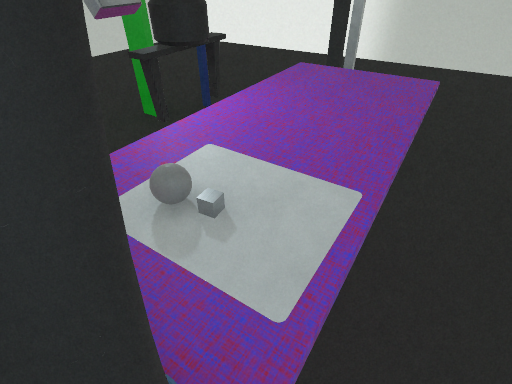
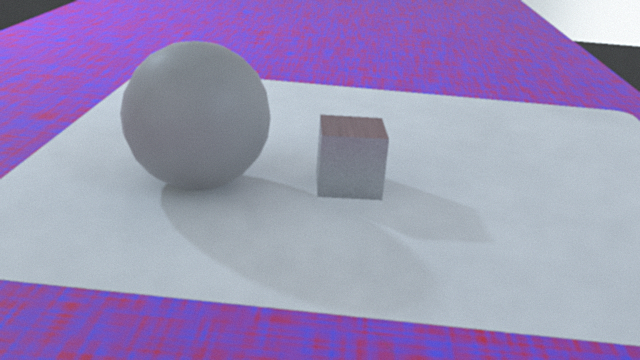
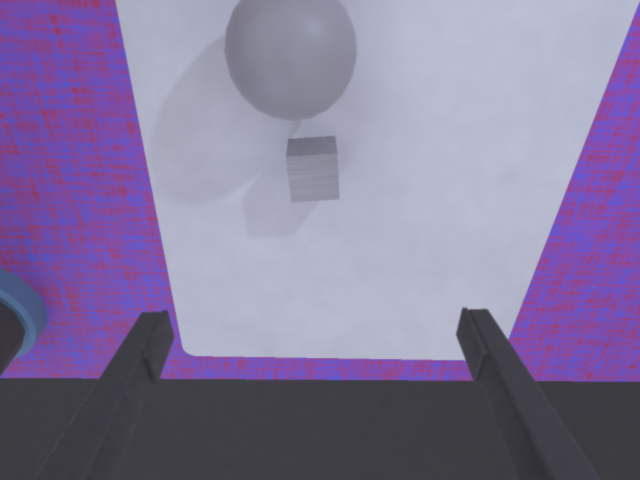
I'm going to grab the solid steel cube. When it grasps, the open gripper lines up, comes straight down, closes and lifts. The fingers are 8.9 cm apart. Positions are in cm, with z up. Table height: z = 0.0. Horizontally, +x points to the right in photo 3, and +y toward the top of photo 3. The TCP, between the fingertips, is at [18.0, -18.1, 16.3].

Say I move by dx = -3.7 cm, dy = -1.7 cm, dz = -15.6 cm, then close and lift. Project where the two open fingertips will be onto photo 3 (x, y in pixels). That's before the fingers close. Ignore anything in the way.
[185, 169] and [326, 168]

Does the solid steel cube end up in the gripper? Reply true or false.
false

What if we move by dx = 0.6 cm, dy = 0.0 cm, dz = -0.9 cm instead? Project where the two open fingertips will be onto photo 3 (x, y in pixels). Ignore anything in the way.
[196, 303] and [467, 301]

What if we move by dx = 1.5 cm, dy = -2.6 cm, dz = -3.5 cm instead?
[243, 310] and [459, 308]

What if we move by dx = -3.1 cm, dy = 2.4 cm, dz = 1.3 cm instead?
[15, 292] and [366, 289]

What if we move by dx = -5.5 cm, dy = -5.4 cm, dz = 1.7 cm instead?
[28, 474] and [287, 470]
